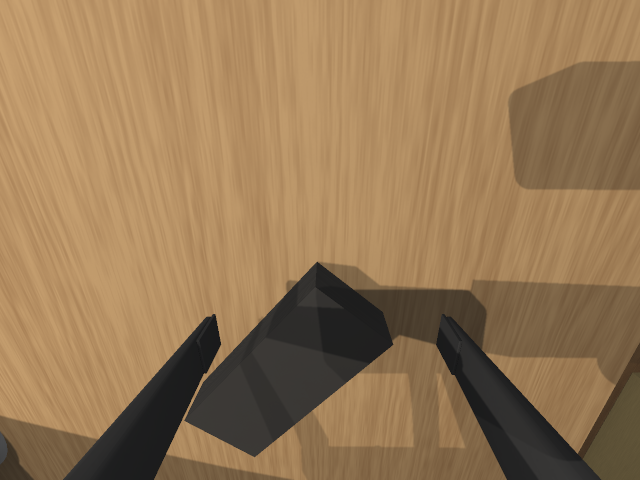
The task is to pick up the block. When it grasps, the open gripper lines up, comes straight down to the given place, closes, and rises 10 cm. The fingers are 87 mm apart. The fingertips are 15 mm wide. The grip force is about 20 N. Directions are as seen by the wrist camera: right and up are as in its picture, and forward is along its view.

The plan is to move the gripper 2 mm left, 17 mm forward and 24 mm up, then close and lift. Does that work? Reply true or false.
false

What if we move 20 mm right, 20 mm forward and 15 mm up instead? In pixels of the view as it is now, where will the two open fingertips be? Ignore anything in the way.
(277, 282) and (463, 282)
